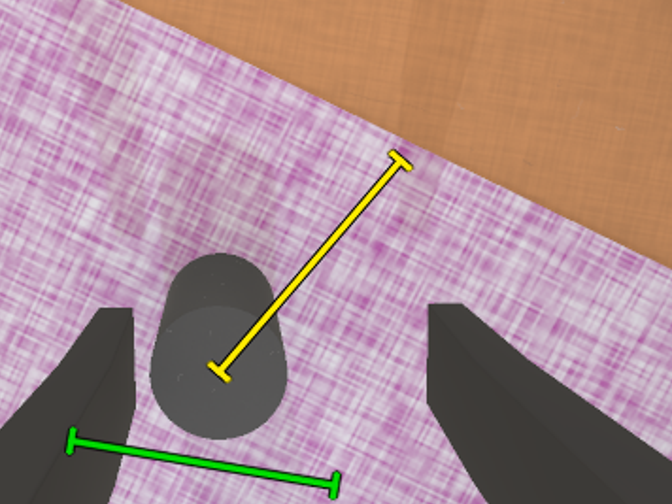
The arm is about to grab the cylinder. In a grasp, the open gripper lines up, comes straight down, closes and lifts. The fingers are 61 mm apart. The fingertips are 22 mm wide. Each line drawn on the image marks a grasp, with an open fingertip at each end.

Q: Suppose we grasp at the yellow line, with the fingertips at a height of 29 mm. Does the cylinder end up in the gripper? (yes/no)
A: no
